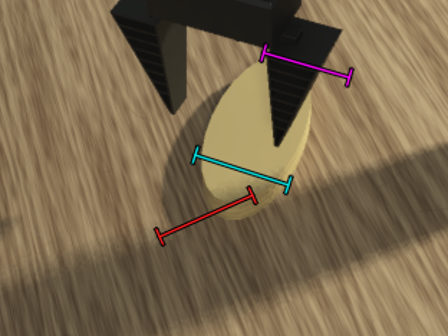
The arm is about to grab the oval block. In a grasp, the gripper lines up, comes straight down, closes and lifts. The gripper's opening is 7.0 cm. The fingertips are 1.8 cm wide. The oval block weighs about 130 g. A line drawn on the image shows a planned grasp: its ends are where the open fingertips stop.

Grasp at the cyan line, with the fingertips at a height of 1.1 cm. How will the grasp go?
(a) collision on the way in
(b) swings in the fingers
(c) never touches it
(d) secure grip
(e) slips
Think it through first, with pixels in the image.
Open fingertips: [195, 155] and [288, 185]
Way in: clear.
The fingers overlap it by 0.7 cm from their tips.
Width at the pads: 6.1 cm
Once gripped, the pads press on it about 10° from head-on.
Weight: about 130 g
Center of mass: [257, 132], 3.8 cm horizontally from the middle of where it's gripped
The pads can hold that.
Answer: d
